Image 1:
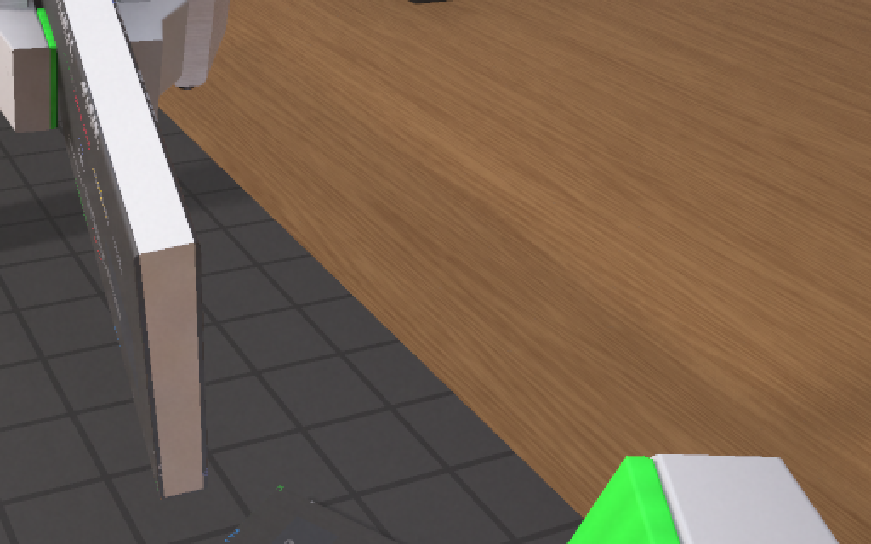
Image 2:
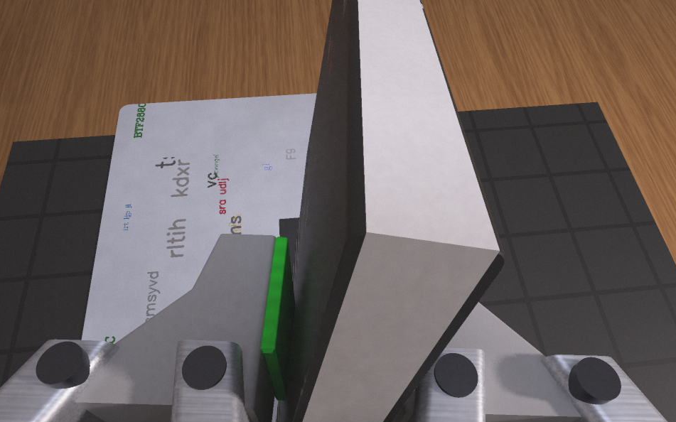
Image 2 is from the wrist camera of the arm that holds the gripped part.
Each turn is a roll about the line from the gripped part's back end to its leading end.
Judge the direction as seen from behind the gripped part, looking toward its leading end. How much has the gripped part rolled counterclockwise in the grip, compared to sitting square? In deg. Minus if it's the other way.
-9
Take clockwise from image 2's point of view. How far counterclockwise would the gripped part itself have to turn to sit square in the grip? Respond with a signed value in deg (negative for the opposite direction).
9
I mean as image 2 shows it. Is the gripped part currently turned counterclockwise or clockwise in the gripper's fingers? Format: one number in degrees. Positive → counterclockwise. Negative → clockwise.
-9
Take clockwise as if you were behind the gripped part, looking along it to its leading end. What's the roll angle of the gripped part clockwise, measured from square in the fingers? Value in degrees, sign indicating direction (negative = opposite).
9
